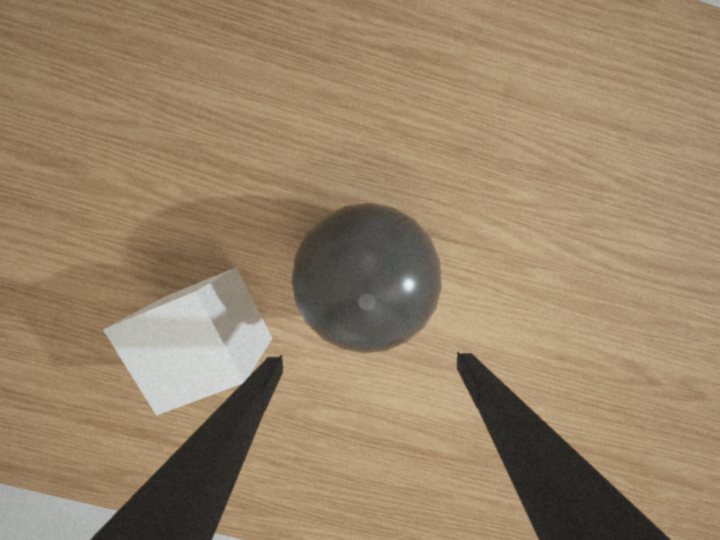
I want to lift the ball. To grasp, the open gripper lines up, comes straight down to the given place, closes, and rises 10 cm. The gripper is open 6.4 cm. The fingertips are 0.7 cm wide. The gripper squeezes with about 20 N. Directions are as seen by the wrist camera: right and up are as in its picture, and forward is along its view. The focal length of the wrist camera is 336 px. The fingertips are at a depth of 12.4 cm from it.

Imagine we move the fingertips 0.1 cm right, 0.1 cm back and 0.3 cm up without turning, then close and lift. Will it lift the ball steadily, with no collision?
No

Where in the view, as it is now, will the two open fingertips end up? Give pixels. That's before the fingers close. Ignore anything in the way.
(284, 355) and (459, 352)
